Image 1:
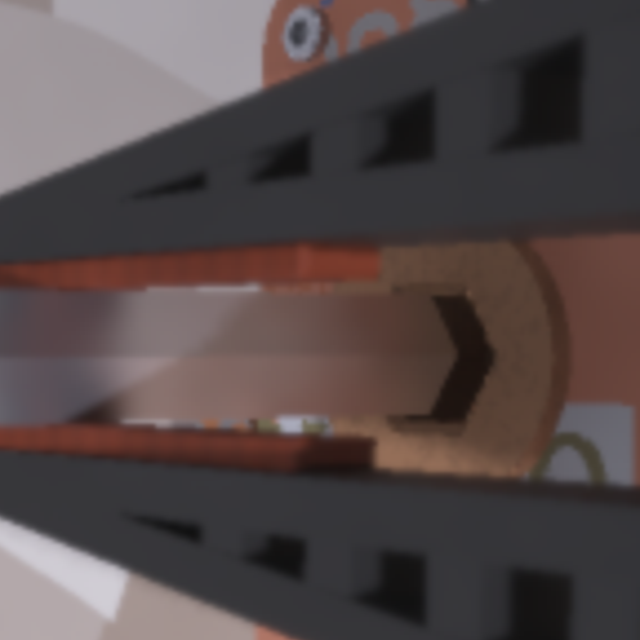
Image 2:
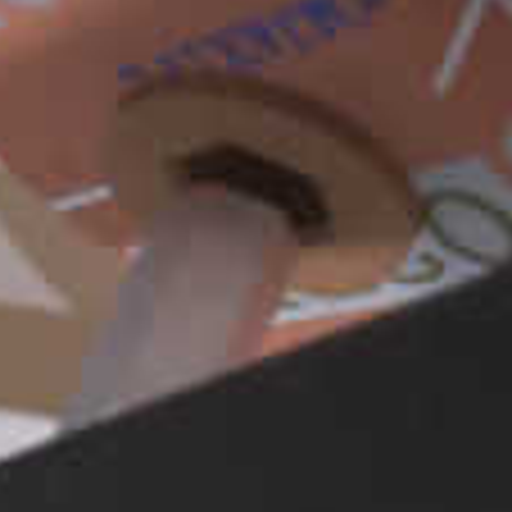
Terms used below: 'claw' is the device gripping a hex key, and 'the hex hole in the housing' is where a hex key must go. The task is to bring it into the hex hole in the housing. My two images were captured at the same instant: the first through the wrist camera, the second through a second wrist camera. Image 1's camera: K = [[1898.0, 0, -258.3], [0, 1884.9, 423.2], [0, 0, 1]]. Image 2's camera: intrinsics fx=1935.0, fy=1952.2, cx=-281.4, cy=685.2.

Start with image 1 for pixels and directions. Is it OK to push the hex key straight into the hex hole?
Yes. It's lined up and straight, so guide it straight in.
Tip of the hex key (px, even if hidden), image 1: (409, 353)
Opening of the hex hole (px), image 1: (427, 359)
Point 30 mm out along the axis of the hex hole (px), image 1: (88, 359)
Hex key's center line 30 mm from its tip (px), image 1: (66, 357)
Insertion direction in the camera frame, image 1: [0.89, -0.02, 0.45]
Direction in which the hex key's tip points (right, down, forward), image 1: [0.89, -0.02, 0.45]
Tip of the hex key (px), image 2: (236, 218)
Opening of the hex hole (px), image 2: (250, 200)
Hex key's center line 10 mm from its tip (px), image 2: (176, 349)
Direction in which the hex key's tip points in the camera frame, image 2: [0.44, -0.88, 0.18]
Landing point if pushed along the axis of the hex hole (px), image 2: (246, 197)
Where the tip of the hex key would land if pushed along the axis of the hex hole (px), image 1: (426, 353)

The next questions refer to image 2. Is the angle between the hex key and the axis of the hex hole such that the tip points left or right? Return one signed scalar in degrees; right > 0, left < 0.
0
